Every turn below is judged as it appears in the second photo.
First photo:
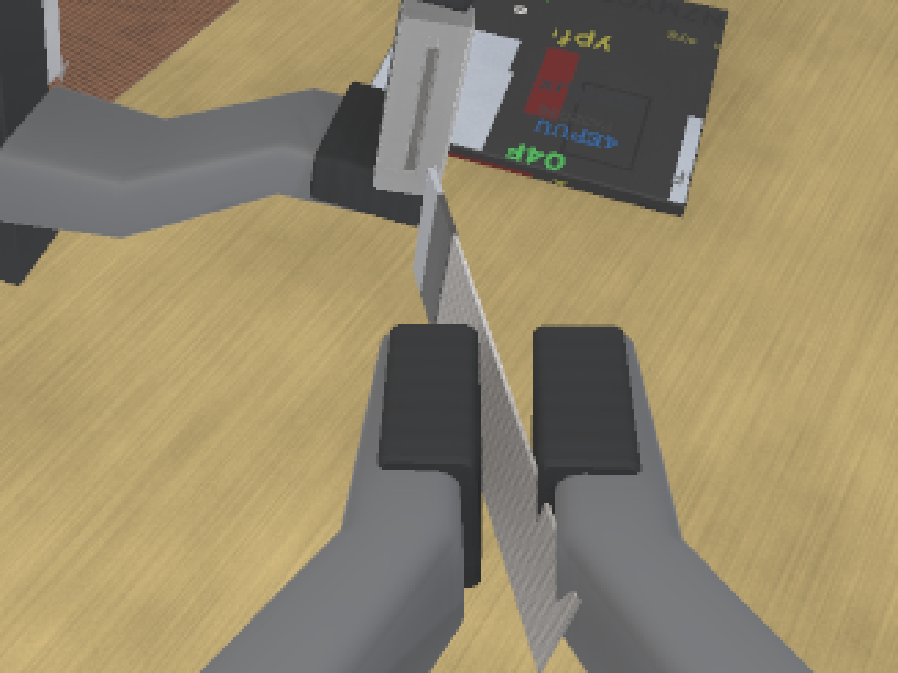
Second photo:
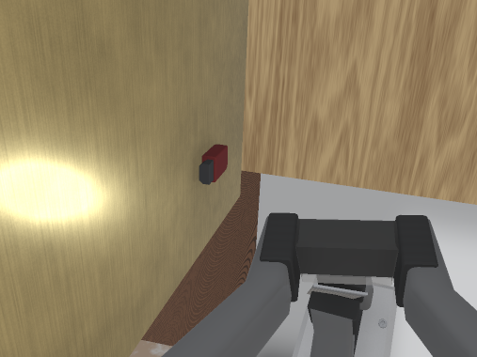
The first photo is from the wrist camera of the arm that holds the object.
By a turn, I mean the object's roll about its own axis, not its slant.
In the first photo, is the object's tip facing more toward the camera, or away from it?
away
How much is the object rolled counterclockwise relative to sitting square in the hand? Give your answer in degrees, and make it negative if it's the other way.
10
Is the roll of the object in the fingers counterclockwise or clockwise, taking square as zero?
counterclockwise
